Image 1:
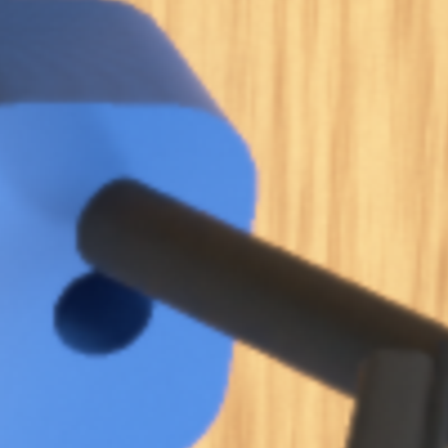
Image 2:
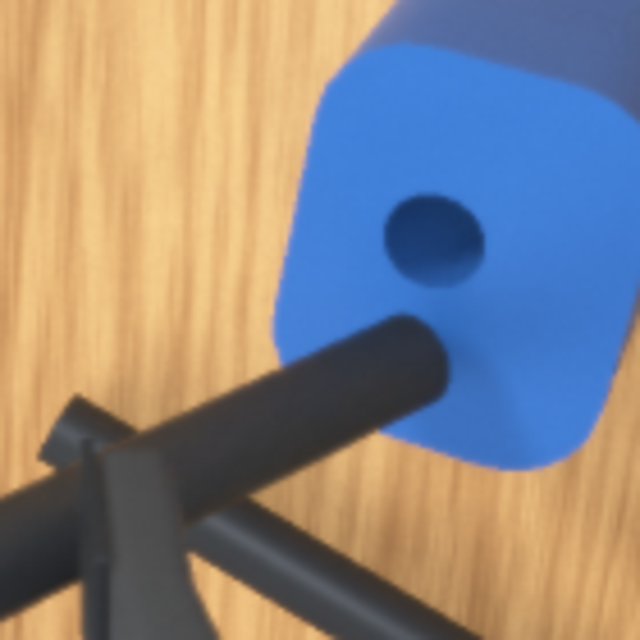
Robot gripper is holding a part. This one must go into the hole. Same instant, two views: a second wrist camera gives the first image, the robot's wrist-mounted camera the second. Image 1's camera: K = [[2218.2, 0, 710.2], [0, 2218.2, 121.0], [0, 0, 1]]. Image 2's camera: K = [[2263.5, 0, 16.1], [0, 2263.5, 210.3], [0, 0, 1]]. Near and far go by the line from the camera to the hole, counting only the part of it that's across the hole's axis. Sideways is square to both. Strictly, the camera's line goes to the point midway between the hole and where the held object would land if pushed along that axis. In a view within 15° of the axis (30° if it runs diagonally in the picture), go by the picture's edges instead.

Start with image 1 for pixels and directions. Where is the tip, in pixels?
(114, 223)

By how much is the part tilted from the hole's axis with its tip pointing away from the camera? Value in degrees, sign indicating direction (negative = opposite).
-11

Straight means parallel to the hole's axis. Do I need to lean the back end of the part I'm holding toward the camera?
Yes.

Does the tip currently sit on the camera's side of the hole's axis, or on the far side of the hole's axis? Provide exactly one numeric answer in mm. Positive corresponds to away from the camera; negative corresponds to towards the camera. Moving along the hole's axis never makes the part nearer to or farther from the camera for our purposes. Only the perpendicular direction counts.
-9

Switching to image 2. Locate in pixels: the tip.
(412, 359)

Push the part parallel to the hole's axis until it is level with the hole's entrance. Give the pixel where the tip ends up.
(420, 345)

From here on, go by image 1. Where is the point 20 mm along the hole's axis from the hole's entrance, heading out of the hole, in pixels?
(162, 423)

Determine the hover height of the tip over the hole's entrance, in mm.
3 mm

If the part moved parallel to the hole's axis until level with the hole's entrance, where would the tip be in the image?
(106, 209)

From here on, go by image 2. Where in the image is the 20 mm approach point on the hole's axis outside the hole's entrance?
(374, 340)

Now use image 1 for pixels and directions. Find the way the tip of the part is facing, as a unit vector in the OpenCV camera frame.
[-0.80, -0.30, 0.52]

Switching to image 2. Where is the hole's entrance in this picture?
(433, 241)

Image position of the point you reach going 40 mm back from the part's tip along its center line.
(73, 523)

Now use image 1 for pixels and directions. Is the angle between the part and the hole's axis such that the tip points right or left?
left

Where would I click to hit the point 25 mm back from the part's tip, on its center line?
(319, 323)

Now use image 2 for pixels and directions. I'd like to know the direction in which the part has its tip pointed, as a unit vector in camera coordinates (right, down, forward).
[0.75, -0.28, 0.60]

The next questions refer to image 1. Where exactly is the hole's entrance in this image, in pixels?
(103, 311)

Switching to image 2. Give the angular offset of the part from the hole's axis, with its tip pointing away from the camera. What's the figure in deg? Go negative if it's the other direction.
-11

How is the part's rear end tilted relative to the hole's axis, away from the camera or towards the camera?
away
